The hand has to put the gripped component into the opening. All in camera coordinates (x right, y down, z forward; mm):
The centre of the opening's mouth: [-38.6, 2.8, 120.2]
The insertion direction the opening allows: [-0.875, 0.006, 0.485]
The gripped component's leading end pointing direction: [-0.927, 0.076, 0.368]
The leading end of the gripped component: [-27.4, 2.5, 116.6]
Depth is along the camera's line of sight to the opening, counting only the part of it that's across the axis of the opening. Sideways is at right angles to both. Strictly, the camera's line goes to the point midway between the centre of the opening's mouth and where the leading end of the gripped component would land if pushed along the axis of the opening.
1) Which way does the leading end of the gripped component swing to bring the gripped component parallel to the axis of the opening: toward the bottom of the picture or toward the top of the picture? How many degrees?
4 degrees up
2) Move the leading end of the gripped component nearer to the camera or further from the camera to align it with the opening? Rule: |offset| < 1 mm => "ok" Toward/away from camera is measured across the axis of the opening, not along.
nearer
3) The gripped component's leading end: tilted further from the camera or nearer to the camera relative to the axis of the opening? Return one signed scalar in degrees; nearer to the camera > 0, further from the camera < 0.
+7
